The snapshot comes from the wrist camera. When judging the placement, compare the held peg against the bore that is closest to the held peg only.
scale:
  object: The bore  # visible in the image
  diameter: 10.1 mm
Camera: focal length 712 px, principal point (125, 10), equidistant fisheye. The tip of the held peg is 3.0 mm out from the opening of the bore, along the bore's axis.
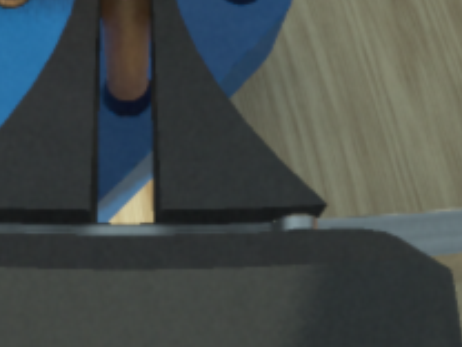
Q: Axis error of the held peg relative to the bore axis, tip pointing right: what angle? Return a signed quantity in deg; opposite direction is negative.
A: +1
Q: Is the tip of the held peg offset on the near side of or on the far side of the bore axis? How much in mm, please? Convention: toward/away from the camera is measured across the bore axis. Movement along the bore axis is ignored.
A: 0.9 mm to the far side
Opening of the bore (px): (127, 93)
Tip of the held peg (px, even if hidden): (127, 83)
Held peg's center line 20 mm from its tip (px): (126, 39)
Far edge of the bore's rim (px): (127, 70)
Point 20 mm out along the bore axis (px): (127, 51)
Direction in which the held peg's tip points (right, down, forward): [0.01, 0.47, 0.88]
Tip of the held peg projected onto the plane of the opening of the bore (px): (127, 88)
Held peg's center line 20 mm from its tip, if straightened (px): (127, 39)
